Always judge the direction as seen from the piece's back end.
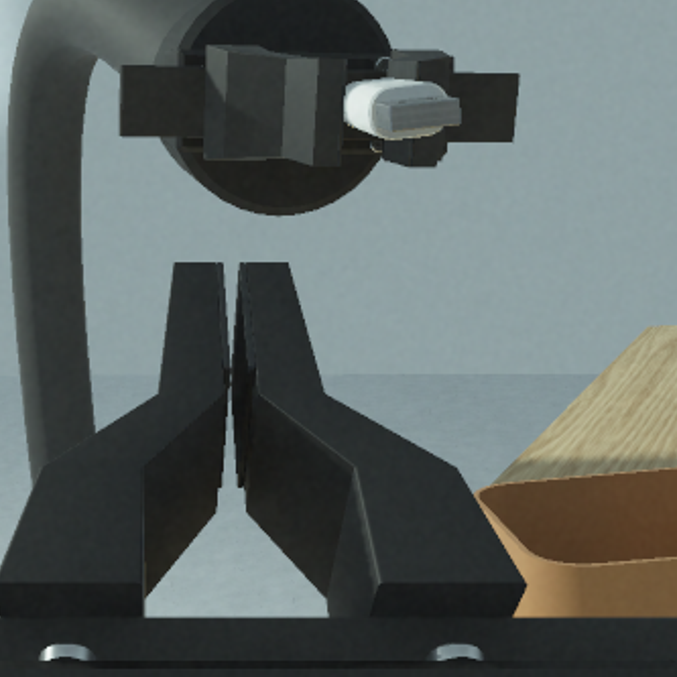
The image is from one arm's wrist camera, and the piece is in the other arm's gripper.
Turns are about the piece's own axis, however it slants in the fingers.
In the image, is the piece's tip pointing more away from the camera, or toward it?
toward
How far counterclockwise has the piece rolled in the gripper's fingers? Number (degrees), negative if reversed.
-8
